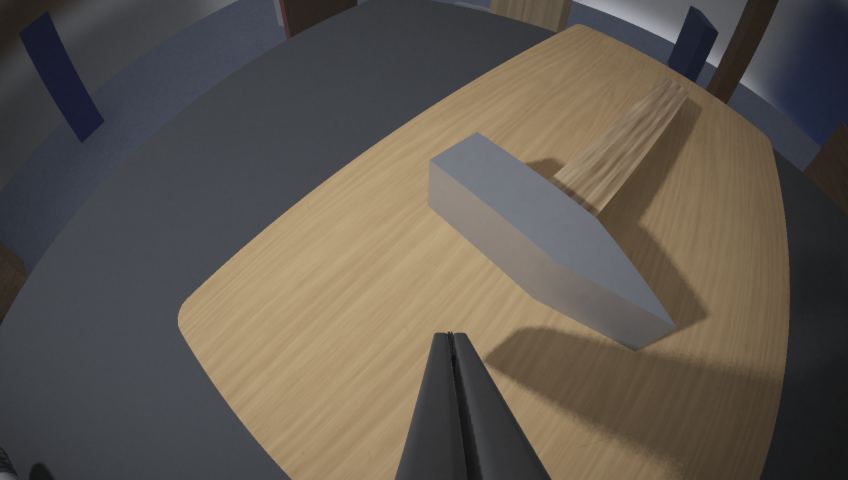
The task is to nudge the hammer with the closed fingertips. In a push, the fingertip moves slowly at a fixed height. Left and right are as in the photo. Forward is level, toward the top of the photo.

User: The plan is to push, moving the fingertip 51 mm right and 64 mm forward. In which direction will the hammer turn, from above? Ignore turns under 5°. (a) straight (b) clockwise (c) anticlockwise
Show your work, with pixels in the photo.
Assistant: The push goes from (448, 348) to (554, 205).
In the photo, it goes mostly up.
The center of mass is at (549, 214).
The push's line passes through the center of mass.
Pushing up, through the center of mass, slides it with almost no turn.
Answer: a

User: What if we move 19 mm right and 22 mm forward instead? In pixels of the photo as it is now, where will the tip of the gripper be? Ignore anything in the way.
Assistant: (497, 290)

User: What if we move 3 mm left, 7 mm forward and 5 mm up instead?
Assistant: (440, 324)

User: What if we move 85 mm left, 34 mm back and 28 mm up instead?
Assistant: (160, 412)

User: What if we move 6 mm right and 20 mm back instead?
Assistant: (467, 404)

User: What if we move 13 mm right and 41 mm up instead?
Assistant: (519, 300)
